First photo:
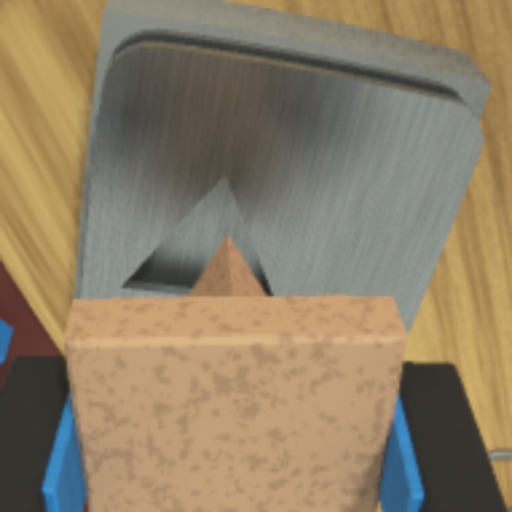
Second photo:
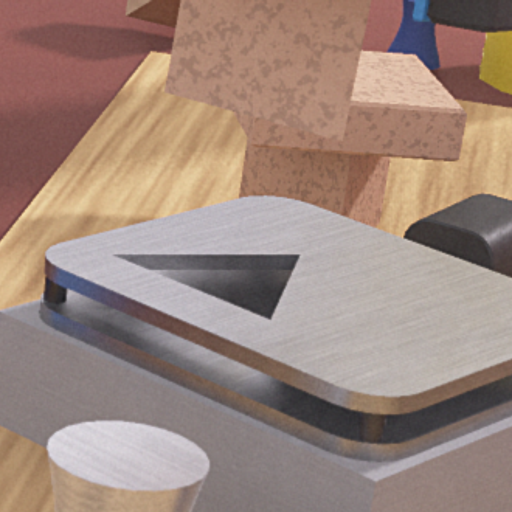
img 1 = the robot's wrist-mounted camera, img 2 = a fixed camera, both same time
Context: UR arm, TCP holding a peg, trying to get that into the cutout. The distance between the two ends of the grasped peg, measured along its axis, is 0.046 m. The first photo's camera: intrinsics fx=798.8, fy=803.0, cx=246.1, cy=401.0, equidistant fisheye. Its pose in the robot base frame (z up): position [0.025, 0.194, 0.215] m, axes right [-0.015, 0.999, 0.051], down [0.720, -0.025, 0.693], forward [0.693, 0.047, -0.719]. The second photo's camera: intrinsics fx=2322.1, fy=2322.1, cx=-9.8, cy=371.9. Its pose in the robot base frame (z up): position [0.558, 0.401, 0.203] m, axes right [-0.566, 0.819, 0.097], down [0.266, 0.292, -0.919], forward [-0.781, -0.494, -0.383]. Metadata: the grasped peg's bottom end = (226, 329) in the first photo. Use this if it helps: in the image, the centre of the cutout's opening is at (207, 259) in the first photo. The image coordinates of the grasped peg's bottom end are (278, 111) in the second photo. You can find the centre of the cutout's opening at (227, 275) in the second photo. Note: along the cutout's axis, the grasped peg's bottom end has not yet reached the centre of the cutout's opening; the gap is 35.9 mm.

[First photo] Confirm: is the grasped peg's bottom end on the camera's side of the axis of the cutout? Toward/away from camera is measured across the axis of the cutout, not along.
yes
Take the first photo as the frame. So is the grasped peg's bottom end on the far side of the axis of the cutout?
no
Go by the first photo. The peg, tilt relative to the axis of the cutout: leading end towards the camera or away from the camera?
away
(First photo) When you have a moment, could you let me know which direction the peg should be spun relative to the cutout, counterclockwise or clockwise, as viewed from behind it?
Clockwise
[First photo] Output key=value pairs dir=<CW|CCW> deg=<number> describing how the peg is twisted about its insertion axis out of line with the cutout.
dir=CCW deg=10
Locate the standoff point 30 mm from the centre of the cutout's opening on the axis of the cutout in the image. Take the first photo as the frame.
(209, 330)
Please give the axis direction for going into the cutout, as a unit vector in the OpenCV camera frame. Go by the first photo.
[-0.05, -0.69, 0.72]
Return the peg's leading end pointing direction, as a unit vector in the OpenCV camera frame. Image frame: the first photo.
[-0.05, -0.62, 0.78]
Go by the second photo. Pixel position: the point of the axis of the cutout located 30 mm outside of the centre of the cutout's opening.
(246, 138)
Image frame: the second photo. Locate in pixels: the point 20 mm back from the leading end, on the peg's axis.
(297, 15)
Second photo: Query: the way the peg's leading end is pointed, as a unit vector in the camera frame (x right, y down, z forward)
[-0.15, 0.94, 0.30]
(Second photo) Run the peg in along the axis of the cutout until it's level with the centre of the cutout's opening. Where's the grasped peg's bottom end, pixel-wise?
(254, 274)
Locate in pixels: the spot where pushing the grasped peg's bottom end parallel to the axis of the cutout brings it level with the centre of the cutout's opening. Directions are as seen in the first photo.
(222, 243)
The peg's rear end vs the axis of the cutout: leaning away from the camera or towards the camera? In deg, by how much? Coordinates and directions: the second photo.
away, 5 degrees
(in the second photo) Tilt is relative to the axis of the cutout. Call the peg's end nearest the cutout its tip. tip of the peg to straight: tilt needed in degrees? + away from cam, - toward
+5°
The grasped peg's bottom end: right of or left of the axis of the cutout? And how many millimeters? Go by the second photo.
right, 6 mm
